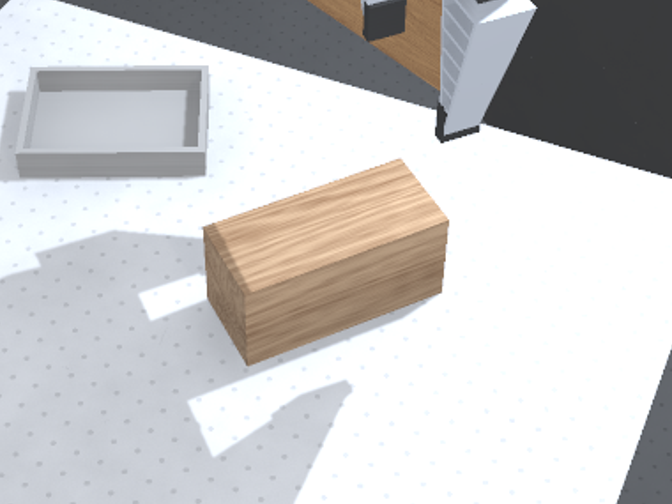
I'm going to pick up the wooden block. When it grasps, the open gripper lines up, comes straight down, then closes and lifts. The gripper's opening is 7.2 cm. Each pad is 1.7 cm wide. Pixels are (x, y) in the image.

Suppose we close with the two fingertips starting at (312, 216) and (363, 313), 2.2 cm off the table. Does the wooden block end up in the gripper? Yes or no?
Yes
